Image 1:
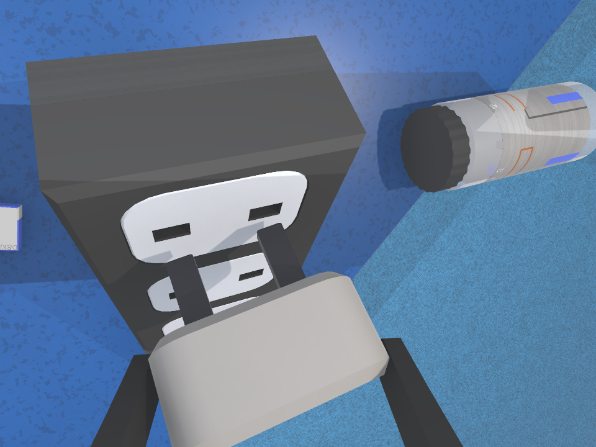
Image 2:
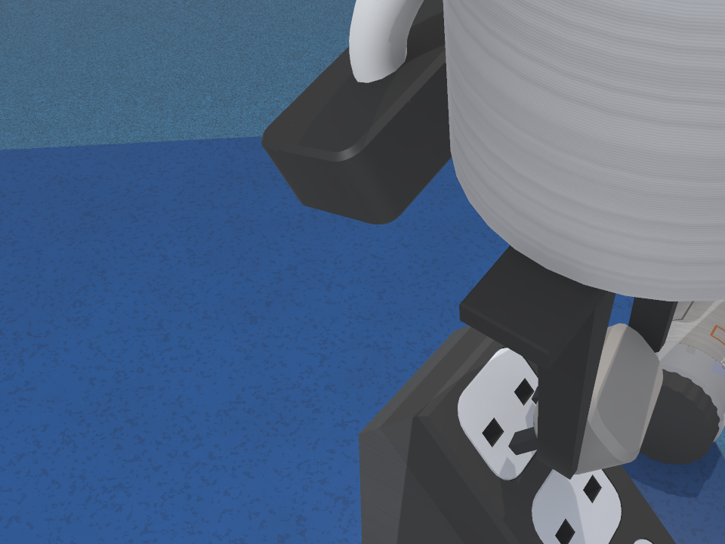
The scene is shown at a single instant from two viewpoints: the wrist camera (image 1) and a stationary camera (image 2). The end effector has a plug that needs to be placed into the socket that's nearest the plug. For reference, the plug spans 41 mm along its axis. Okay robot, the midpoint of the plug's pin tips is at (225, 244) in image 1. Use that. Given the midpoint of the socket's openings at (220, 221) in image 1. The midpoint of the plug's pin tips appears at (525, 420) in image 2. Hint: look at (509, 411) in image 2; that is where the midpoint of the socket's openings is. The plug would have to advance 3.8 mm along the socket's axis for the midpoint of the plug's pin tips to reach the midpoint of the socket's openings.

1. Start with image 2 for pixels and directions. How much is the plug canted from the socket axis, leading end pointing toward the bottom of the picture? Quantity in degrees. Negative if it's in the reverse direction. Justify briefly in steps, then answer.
Leading end at (525, 420)
30 mm back along its center line: (601, 397)
If it were straight, that would be at (598, 401)
The difference has a component of 3.4 px toward the top of the picture
At about 3.43 px/mm, that's 3.4 / 3.43 = 1.0 mm
Its tail end leans asin(1.0 / 30) = 2° that way, so its leading end points toward the bottom of the picture
Final answer: 2
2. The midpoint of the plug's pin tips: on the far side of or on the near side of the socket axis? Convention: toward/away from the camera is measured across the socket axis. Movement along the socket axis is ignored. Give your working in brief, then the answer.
Image 2: leading end at (525, 420), socket at (509, 411)
Image 1: leading end at (225, 244), socket at (220, 221)
Let g be the gap along the axis, d the offset away from image 2's camera, and s the offset downward in image 2
s ≈ 4.0 mm
In image 2 it looks 4.4 mm out along the axis: 0.73 g + 0.68 d - 0.01 s = 4.4
In image 1 it looks -0.4 mm across the axis (right is positive): 0.81 d - 0.59 s = -0.4
Solving: g = 3.8 mm, d = 2.4 mm
Final answer: far side
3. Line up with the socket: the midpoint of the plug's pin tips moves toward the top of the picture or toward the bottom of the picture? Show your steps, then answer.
Leading end at (525, 420), socket at (509, 411)
Gap along the axis ≈ 3.8 mm
Pushed straight in, it lands at (517, 422)
Its miss has a component of 12.6 px toward the bottom of the picture
Scale that way ≈ 3.14 px/mm
Offset = 12.6 / 3.14 = 4.0 mm
Final answer: up
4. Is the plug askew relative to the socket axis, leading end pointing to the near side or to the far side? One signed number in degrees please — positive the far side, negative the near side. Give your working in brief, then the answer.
Leading end at (525, 420)
30 mm back along its center line: (601, 397)
If it were straight, that would be at (598, 401)
The difference has a component of 3.5 px to the far side
At about 2.09 px/mm, that's 3.5 / 2.09 = 1.7 mm
Its tail end leans asin(1.7 / 30) = 3° that way, so its leading end points to the near side
Final answer: -3
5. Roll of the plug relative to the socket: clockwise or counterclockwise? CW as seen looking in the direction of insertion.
counterclockwise
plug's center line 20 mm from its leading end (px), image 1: (255, 322)
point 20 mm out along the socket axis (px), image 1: (244, 302)
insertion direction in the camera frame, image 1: [-0.33, -0.86, 0.39]
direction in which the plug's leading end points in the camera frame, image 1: [-0.39, -0.84, 0.38]
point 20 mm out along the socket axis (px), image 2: (555, 398)
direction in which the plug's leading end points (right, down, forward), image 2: [-0.62, 0.35, 0.71]
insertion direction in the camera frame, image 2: [-0.58, 0.31, 0.75]
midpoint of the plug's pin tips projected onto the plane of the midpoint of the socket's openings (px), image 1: (221, 230)
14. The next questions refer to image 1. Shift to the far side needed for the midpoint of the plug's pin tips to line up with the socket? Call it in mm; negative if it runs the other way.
-4.7
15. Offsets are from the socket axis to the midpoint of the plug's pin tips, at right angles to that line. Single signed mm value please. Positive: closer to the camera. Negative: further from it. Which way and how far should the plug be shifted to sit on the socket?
4.7
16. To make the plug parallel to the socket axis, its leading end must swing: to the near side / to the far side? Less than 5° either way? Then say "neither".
neither
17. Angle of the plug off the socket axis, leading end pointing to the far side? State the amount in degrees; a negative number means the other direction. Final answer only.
0
